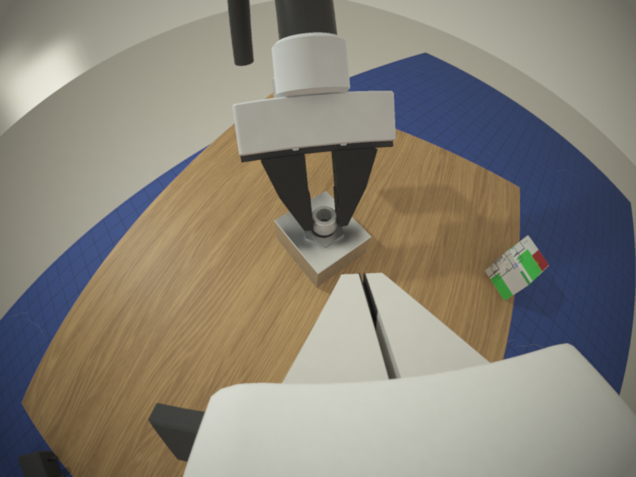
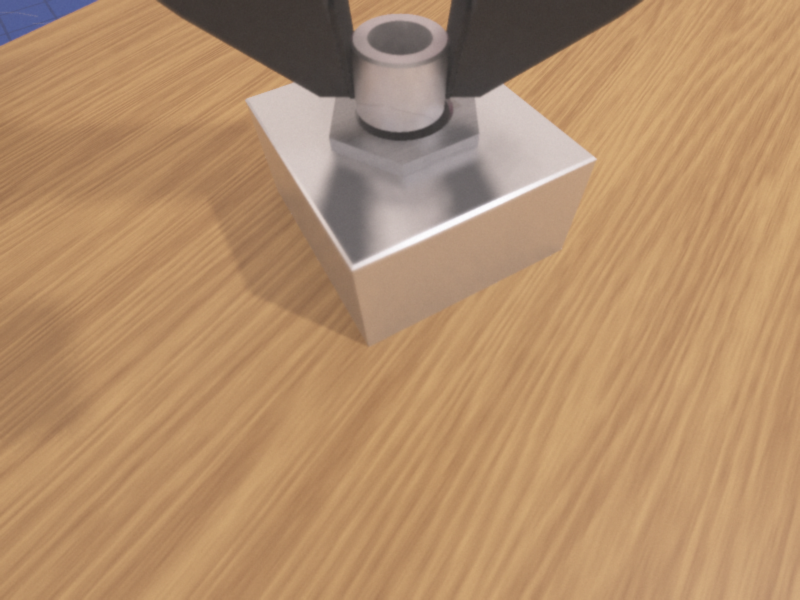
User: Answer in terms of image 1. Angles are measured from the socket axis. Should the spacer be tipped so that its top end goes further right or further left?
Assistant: right

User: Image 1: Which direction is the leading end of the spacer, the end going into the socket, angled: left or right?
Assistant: right

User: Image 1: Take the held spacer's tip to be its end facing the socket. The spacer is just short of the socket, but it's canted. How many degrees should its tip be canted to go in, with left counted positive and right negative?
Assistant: +3°

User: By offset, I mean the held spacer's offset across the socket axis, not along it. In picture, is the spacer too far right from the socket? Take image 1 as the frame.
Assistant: Yes

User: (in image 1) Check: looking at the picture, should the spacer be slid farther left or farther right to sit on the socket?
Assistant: Farther left
